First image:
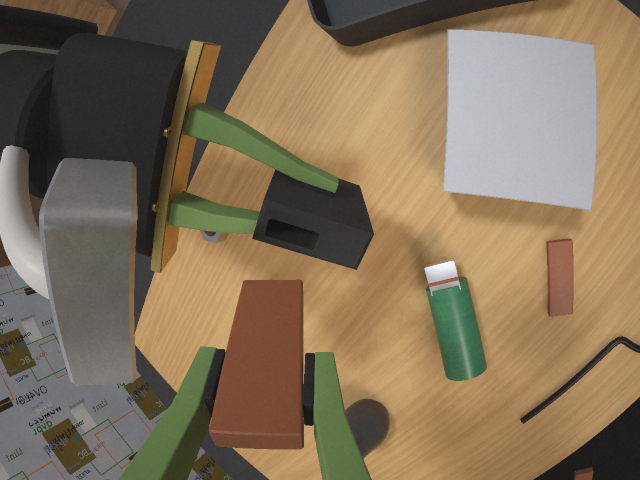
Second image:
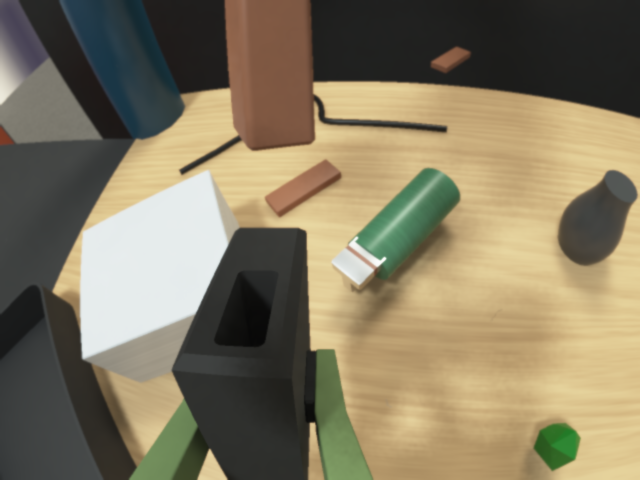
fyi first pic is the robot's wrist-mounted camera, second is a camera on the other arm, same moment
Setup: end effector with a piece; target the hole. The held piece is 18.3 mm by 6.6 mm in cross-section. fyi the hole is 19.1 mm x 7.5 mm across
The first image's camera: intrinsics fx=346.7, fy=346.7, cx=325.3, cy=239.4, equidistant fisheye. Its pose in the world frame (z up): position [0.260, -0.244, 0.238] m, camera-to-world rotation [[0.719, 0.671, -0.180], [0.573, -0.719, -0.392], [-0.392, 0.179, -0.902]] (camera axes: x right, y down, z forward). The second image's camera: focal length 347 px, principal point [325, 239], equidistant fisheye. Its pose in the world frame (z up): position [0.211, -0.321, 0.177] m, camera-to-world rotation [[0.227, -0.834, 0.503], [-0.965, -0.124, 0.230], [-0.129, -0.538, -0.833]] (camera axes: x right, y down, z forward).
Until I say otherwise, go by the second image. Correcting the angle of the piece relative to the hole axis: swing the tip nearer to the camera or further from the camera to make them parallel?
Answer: further
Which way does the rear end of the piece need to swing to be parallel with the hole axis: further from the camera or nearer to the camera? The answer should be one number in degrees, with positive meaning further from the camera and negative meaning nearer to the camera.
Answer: -2
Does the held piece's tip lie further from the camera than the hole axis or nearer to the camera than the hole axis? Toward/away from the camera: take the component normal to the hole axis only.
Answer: nearer
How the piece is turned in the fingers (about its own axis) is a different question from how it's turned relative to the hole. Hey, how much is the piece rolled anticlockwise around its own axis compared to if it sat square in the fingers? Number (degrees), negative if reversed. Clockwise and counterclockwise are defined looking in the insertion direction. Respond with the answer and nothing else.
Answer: 0
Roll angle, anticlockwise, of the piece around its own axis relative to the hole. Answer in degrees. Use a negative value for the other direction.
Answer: 19
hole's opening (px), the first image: [291, 234]
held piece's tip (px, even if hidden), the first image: [273, 288]
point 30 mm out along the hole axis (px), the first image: [284, 283]
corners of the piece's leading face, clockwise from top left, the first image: [244, 280], [301, 280], [302, 295], [246, 295]
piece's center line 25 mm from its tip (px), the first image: [266, 346]
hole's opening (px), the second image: [249, 303]
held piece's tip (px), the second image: [267, 134]
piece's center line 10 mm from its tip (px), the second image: [261, 50]
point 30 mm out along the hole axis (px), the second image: [227, 107]
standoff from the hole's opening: 26.7 mm
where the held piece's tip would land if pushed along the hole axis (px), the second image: [280, 313]
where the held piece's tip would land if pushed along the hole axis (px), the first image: [281, 244]
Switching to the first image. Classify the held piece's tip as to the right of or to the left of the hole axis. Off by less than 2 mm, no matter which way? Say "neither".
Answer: left
